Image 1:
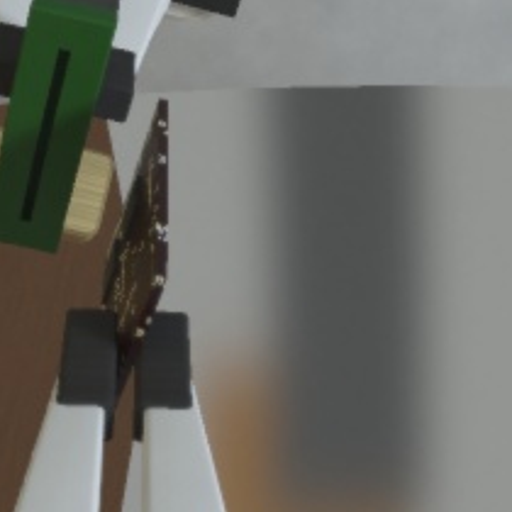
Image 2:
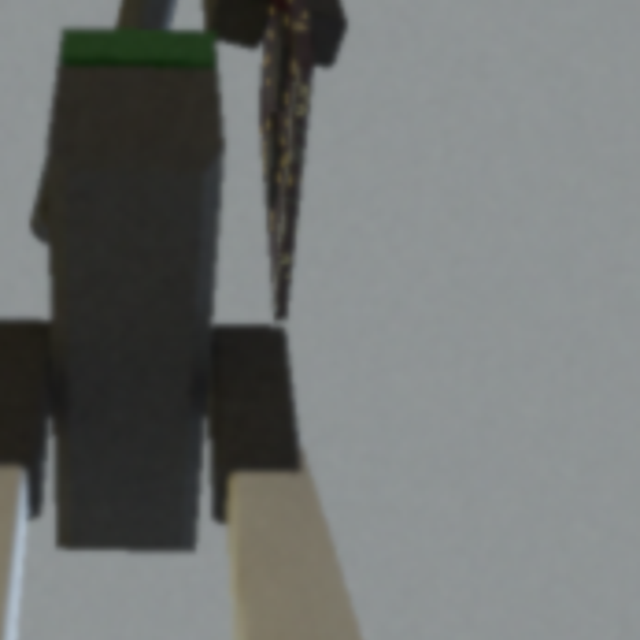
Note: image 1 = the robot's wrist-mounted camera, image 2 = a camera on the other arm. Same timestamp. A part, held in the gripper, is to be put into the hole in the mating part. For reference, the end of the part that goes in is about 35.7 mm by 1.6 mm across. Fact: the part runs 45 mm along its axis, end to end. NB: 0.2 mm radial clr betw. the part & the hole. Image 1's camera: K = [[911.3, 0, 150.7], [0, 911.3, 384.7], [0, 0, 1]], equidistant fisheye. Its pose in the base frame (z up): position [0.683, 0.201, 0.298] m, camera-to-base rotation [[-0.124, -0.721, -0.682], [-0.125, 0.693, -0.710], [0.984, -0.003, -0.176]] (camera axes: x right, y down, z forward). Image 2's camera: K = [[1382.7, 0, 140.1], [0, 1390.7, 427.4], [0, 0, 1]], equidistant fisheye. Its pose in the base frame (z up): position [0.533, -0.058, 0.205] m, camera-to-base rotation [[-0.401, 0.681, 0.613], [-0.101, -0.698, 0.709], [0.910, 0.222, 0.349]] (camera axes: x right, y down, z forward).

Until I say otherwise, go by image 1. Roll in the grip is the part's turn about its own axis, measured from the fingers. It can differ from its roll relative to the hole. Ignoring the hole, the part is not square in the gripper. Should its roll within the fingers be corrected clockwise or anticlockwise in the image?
Anticlockwise

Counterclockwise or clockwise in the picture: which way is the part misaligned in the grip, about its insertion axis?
clockwise

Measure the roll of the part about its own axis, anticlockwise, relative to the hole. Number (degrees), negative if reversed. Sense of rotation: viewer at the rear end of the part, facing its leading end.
-1

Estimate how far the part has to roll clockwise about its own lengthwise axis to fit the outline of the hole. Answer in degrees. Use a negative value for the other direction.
-1

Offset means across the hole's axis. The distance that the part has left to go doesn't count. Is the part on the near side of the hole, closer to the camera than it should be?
No

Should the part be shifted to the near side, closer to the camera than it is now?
Yes

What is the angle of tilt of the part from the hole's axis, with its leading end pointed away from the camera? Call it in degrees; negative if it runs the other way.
-5

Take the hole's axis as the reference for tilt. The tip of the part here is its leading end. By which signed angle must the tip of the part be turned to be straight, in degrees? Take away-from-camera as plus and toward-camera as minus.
+5°

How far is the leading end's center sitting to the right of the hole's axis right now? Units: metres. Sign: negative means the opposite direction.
+0.017
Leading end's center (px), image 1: (135, 181)
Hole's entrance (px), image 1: (43, 139)
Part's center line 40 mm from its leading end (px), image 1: (127, 343)
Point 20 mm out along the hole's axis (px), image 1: (30, 198)
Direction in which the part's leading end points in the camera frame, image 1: [0.02, -0.75, 0.66]
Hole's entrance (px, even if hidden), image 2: (133, 235)
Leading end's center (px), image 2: (293, 204)
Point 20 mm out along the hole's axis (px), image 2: (135, 142)
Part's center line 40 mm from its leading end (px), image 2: (274, 21)
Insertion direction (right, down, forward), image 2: [-0.01, 0.67, -0.75]
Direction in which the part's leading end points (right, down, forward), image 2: [-0.02, 0.73, -0.68]
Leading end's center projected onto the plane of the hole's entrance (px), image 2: (297, 231)
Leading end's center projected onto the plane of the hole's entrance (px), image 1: (136, 166)

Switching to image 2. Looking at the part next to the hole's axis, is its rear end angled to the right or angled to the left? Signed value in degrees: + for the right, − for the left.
+1
